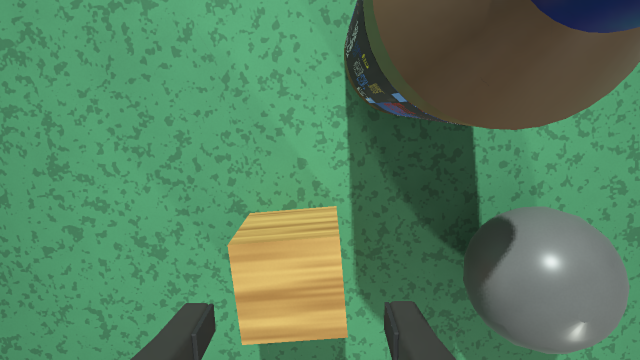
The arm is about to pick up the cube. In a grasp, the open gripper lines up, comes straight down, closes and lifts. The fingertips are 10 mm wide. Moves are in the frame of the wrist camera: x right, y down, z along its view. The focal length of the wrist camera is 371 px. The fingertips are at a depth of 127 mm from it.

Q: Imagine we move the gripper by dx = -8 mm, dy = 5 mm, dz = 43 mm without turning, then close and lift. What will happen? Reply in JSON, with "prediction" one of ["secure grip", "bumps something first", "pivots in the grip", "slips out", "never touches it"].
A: {"prediction": "secure grip"}

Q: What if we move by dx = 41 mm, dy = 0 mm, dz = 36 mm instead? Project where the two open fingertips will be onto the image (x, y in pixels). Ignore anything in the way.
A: (331, 286) and (464, 285)

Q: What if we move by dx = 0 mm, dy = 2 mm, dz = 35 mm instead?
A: (236, 290) and (369, 289)

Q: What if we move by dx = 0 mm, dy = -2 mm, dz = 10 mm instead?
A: (221, 299) and (378, 298)

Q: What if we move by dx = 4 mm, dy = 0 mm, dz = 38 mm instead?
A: (248, 285) and (379, 284)

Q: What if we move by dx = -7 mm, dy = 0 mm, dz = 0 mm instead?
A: (195, 316) and (364, 315)

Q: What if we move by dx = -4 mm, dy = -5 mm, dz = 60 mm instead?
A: (240, 263) and (355, 262)
